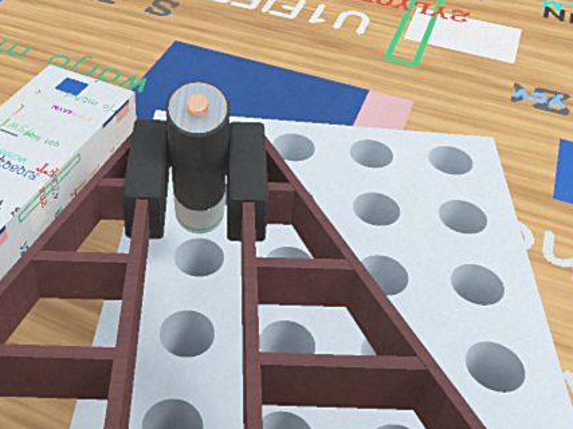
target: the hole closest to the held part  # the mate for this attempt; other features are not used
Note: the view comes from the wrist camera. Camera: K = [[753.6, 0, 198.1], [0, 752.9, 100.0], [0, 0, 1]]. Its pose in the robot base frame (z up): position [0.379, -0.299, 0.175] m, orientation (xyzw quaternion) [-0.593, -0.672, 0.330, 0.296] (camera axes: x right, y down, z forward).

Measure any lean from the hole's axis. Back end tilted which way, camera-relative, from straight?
Toward the camera.
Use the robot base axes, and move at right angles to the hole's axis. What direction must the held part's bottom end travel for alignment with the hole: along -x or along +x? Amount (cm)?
+x, 0.07 cm
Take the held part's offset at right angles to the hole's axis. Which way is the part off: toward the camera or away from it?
Away from the camera, 0.7 mm.
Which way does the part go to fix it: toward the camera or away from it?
Toward the camera, 0.7 mm.
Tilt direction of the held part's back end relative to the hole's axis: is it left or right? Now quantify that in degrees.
Left, 1°
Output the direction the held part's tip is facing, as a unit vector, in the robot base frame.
[-0.38, -0.03, -0.93]
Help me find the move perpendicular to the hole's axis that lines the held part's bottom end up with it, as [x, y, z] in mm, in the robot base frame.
[0.7, 0.0, 0.0]
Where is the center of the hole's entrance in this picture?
[199, 256]
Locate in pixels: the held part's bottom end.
[199, 211]
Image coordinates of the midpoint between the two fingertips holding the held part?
[199, 141]
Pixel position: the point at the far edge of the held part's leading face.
[199, 189]
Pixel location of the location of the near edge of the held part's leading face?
[199, 233]
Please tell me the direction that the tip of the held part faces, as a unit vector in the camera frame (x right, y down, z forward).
[0.01, 0.51, 0.86]
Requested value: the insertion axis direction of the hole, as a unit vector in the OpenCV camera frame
[-0.01, 0.80, 0.61]
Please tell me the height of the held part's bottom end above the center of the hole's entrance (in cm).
1.37 cm
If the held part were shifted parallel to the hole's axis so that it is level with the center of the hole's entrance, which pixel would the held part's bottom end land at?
[199, 254]
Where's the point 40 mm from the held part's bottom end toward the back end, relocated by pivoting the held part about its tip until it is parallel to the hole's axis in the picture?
[201, 54]
